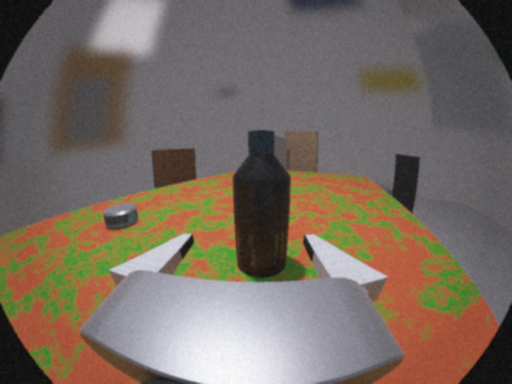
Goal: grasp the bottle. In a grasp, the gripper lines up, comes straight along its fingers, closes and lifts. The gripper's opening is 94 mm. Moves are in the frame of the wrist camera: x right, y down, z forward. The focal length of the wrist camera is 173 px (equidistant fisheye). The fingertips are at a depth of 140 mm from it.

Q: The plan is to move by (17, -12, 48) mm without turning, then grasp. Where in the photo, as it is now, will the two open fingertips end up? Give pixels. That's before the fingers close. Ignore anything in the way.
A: (222, 217) and (306, 217)

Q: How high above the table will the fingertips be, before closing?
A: 65 mm

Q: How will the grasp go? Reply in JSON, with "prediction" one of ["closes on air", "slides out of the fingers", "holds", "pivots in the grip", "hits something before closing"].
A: {"prediction": "holds"}

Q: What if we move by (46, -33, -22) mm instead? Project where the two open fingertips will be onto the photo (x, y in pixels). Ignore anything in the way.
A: (244, 203) and (365, 201)

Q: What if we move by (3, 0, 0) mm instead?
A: (196, 238) and (306, 238)

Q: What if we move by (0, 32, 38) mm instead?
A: (207, 257) and (292, 258)

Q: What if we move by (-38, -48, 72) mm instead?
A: (185, 186) and (257, 185)
